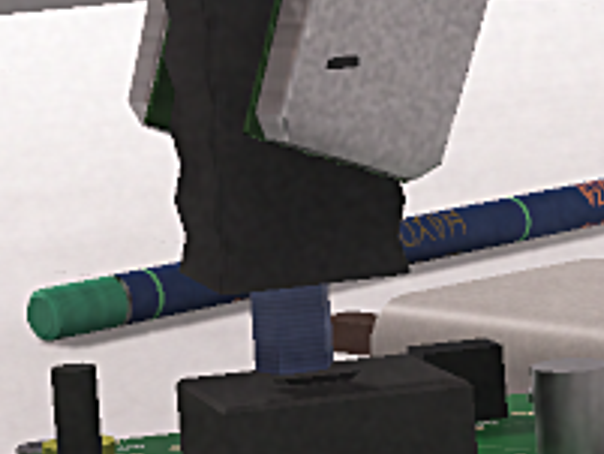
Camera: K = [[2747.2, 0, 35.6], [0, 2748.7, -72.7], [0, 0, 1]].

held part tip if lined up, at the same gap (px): [318, 364]
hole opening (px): [320, 379]
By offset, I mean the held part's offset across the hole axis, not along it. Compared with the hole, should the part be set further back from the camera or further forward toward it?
Further back
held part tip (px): [299, 369]
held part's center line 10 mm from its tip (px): [290, 241]
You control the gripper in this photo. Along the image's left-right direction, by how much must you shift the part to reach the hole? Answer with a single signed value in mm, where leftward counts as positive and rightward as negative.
-1.5 mm
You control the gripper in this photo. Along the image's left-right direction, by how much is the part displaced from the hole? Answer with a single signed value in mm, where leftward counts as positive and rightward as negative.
+1.5 mm
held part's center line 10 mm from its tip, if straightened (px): [289, 241]
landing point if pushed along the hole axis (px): [300, 385]
